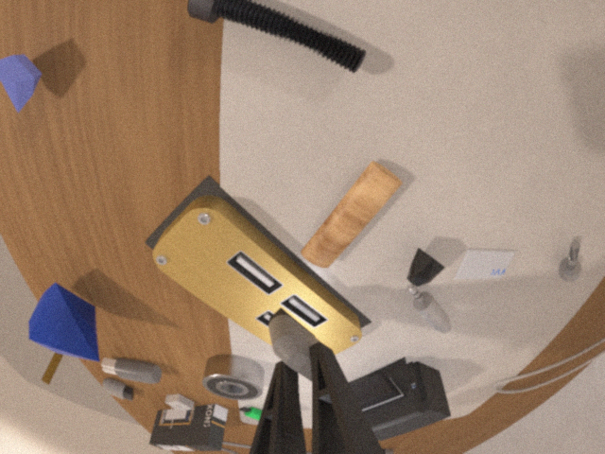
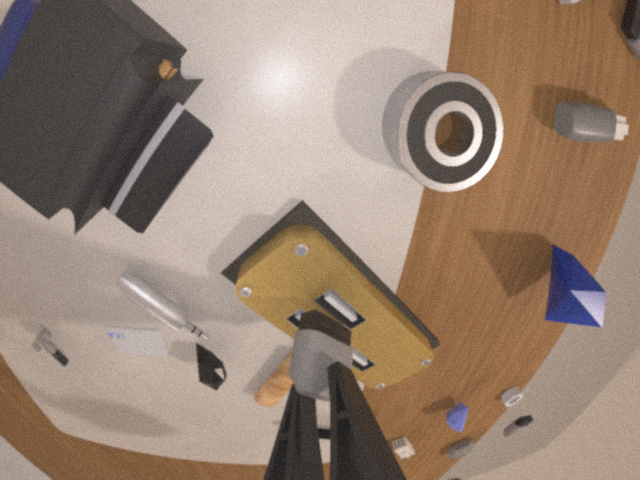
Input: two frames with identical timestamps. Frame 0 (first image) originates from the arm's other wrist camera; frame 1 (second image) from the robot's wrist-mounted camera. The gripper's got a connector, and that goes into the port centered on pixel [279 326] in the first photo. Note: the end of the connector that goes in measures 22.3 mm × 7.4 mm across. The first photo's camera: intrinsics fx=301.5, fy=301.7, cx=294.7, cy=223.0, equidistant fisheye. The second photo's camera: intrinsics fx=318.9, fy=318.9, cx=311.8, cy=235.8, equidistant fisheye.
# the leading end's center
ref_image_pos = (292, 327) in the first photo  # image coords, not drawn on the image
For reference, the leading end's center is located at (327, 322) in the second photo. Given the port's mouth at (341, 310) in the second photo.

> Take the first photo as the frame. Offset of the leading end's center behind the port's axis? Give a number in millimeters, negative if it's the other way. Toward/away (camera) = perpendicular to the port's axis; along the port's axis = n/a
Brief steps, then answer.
The first photo: leading end at (292, 327), port at (279, 326)
The second photo: leading end at (327, 322), port at (341, 310)
Let g be the gap along the axis, d the offset away from the first photo's camera, and s the offset to the right in the first photo
s ≈ 5.6 mm
In the first photo it looks 0.3 mm out along the axis: 0.78 g + 0.63 d - 0.02 s = 0.3
In the second photo it looks 3.5 mm out along the axis: 0.71 g - 0.69 d - 0.12 s = 3.5
Solving: g = 3.0 mm, d = -3.0 mm
Final answer: -3.0
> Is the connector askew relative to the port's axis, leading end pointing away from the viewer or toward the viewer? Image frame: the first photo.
Away
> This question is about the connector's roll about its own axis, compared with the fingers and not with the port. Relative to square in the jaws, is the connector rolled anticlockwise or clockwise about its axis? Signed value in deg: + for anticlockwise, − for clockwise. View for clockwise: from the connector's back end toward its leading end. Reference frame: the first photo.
+2
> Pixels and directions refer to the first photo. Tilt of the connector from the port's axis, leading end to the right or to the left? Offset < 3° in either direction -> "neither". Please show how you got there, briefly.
Leading end at (292, 327)
20 mm back along its center line: (301, 353)
If it were straight, that would be at (293, 365)
The difference has a component of 7.7 px to the right
At about 2.58 px/mm, that's 7.7 / 2.58 = 3.0 mm
Its back end leans asin(3.0 / 20) = 9° that way, so its leading end points to the left
Final answer: Left
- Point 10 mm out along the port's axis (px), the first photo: (279, 344)
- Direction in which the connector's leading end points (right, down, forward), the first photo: [-0.19, -0.20, 0.96]
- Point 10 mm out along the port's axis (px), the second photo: (344, 329)
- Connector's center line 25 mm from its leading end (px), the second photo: (320, 384)
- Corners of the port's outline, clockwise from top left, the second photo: (314, 300), (331, 289), (366, 320), (350, 329)
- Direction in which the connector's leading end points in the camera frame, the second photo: [0.12, -0.77, 0.62]
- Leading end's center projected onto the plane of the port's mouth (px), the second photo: (326, 316)
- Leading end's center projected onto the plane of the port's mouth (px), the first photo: (292, 322)
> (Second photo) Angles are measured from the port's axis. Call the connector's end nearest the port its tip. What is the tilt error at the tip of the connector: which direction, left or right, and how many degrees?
Right, 11°
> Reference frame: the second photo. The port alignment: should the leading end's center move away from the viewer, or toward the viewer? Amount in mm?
Toward, 2.3 mm
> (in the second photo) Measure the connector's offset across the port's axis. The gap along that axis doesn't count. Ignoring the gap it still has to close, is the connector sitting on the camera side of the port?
No
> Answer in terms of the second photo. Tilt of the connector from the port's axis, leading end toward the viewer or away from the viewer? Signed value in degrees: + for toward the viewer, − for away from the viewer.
+18
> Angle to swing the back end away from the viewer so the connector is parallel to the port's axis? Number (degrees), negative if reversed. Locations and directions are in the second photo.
-18
